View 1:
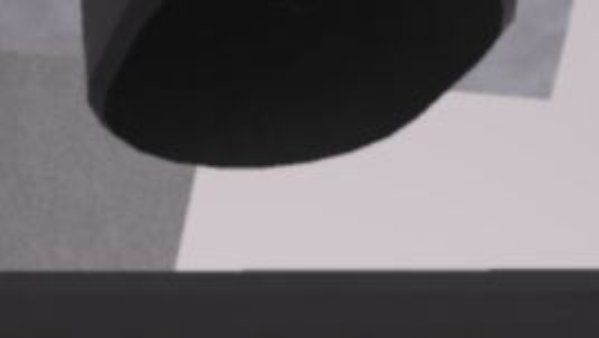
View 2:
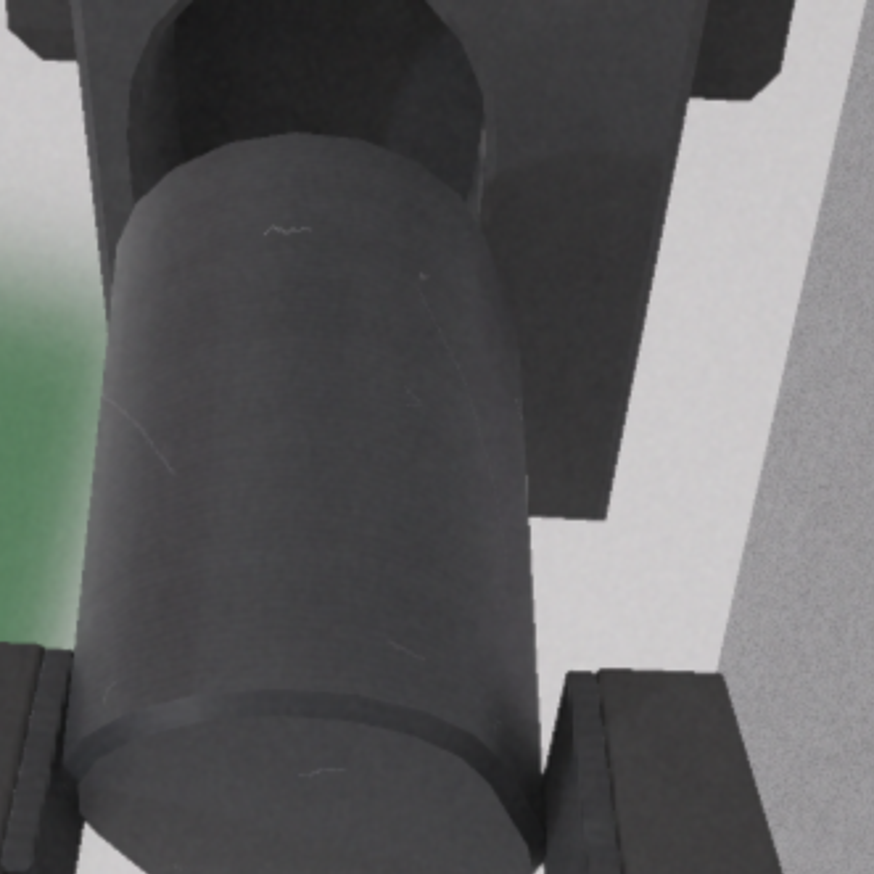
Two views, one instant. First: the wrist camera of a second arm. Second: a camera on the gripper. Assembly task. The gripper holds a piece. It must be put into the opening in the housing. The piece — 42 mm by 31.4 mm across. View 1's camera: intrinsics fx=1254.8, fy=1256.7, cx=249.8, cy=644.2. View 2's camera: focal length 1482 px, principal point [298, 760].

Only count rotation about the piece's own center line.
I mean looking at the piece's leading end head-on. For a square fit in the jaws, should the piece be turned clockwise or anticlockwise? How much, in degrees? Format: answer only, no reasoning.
21° anticlockwise
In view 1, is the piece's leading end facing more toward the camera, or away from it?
toward
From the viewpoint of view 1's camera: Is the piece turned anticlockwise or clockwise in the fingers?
clockwise
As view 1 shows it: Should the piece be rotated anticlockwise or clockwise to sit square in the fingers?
anticlockwise
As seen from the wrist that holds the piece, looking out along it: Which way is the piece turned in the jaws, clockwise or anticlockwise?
anticlockwise
